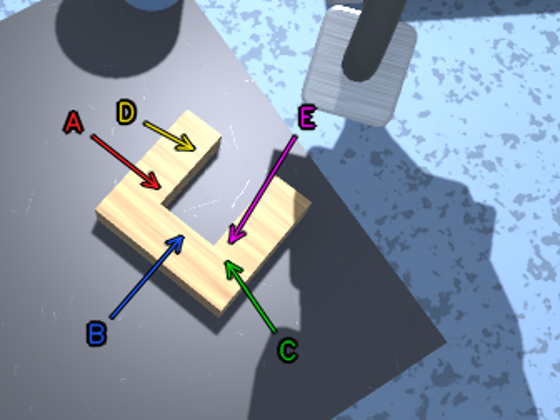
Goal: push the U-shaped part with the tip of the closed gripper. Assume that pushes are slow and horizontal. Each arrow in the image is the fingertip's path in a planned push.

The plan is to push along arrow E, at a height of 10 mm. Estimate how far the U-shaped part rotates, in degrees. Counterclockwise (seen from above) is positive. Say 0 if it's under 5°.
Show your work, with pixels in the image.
The push goes from [294, 136] to [231, 241].
In the image, it goes mostly down.
The center of mass is at [196, 217].
The push's line passes right of the center of mass.
Pushing down, right of the center of mass, turns it clockwise.
Answer: -32
